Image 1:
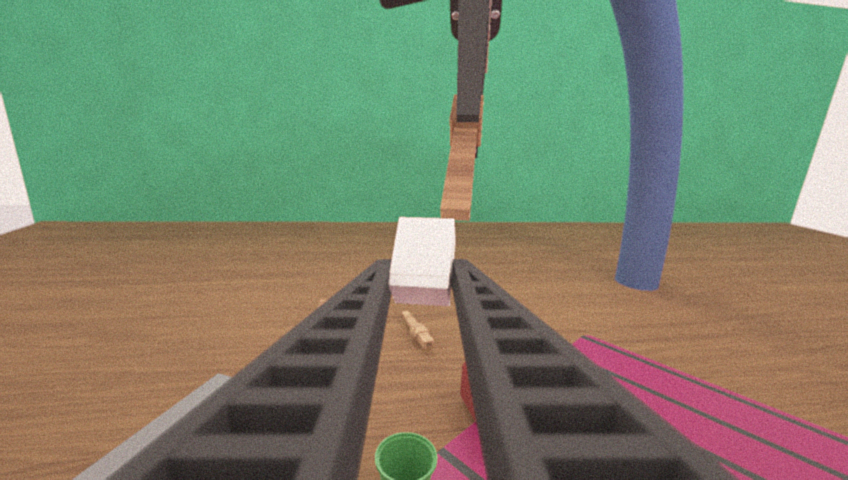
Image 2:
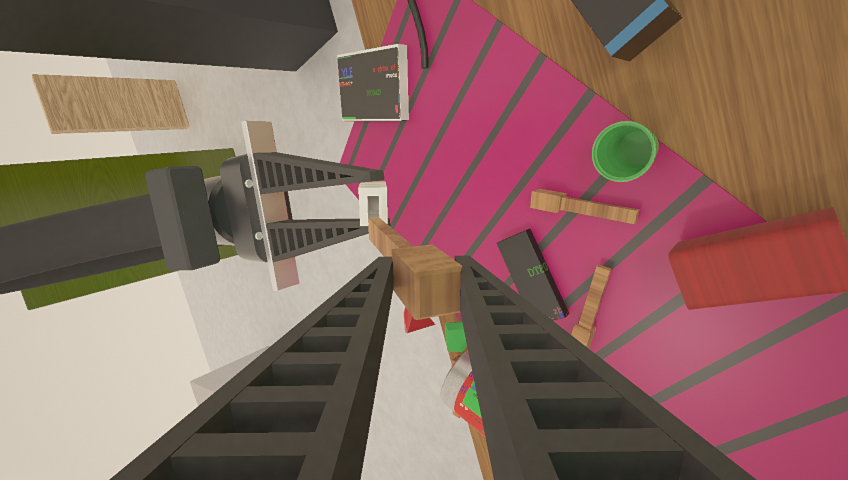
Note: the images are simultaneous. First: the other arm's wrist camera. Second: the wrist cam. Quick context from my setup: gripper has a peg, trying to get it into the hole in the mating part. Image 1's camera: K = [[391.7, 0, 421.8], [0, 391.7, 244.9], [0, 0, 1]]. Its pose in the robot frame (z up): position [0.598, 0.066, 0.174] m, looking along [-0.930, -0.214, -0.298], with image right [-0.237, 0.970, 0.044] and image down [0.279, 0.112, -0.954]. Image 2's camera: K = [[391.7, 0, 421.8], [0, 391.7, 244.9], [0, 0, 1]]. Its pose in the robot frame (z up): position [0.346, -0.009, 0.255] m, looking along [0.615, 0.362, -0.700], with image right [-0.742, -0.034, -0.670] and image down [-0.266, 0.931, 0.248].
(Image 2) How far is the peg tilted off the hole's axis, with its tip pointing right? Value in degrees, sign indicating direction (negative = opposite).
-13

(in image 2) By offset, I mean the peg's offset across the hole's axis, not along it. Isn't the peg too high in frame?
No

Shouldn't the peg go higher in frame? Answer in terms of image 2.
Yes
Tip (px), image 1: x=455, y=215
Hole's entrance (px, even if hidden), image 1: x=428, y=229
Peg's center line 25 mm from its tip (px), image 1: x=460, y=171
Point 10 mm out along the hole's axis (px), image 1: x=431, y=205
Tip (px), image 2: x=373, y=228
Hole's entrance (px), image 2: x=373, y=206
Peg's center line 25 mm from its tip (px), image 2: x=388, y=242
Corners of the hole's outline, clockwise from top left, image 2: x=367, y=196, x=378, y=195, x=379, y=217, x=367, y=217
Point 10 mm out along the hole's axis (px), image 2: x=373, y=211
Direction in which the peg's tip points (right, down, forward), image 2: [-0.34, -0.27, 0.90]
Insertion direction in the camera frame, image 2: [-0.12, -0.27, 0.96]
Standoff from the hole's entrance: 6.3 mm
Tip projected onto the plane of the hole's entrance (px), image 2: x=373, y=225
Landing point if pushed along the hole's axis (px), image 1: x=453, y=230

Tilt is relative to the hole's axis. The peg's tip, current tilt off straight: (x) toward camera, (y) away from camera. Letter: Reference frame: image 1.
x

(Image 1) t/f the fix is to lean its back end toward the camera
true
